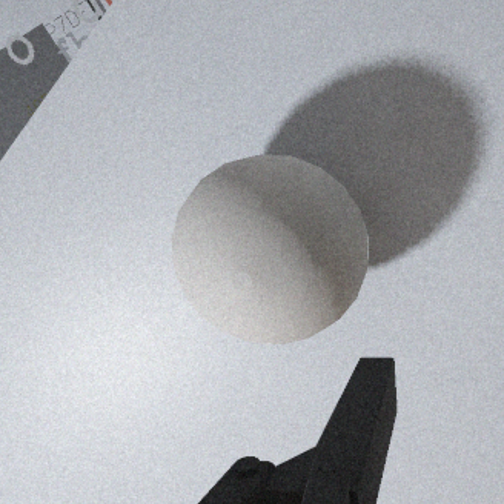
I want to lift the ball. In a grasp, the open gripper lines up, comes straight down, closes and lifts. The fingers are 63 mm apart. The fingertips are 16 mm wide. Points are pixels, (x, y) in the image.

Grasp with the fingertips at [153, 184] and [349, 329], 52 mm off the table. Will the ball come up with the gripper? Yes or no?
No
